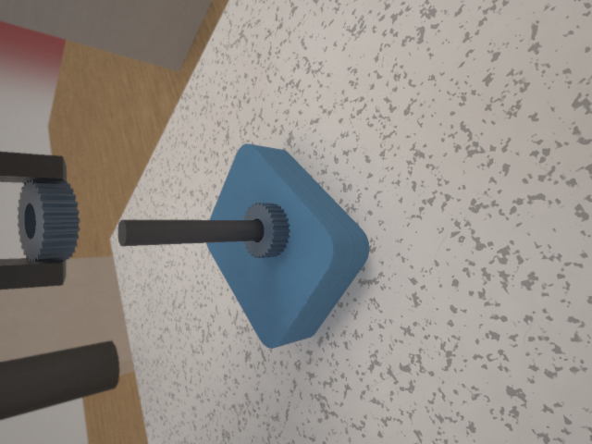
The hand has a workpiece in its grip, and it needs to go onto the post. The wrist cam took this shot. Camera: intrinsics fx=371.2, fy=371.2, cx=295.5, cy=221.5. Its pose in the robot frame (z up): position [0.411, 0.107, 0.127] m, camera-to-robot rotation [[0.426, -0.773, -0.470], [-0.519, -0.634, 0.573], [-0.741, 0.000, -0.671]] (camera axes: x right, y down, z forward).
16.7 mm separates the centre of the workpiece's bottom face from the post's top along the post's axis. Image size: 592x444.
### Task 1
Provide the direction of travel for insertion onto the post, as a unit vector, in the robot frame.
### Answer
[0.00, 0.00, -1.00]
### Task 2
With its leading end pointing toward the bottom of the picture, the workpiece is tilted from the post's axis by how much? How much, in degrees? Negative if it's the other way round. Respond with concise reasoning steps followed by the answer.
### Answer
Leading end at (63, 220)
10 mm back along its center line: (24, 221)
If it were straight, that would be at (23, 220)
The difference has a component of 1.1 px toward the bottom of the picture
At about 3.52 px/mm, that's 1.1 / 3.52 = 0.3 mm
Its back end leans asin(0.3 / 10) = 2° that way, so its leading end points toward the top of the picture
Answer: -2
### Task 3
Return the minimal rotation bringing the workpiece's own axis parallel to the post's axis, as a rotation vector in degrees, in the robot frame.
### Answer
[-8, -4, 0]
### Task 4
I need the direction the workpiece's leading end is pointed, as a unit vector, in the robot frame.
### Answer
[-0.07, 0.13, -0.99]
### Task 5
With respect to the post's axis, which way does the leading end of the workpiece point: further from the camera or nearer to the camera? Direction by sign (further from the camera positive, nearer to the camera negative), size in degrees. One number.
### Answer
+8
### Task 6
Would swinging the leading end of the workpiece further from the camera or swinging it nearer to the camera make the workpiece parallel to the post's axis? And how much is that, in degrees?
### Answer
8 degrees nearer
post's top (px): (121, 233)
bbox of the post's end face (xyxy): [117, 219, 126, 246]
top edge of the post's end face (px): (121, 219)
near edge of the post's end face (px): (126, 233)
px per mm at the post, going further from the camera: 1.0
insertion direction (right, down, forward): [0.74, 0.00, 0.67]
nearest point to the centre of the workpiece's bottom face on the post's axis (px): (64, 234)
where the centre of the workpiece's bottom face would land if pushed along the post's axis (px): (121, 220)
